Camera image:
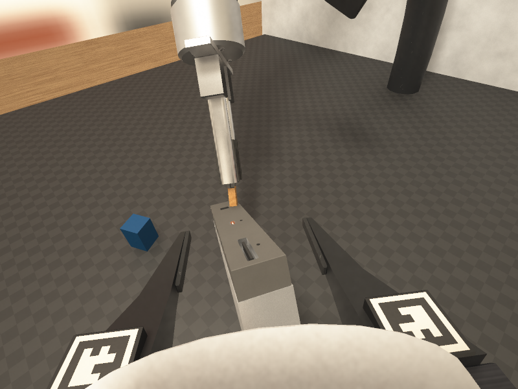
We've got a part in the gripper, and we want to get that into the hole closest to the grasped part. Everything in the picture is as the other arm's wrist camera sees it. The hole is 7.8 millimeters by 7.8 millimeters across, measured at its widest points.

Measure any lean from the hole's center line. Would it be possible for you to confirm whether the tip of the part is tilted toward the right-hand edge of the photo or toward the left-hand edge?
It is tilted toward the left-hand edge.

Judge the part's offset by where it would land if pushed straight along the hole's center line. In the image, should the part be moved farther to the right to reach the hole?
No

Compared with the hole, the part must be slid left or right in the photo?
Left
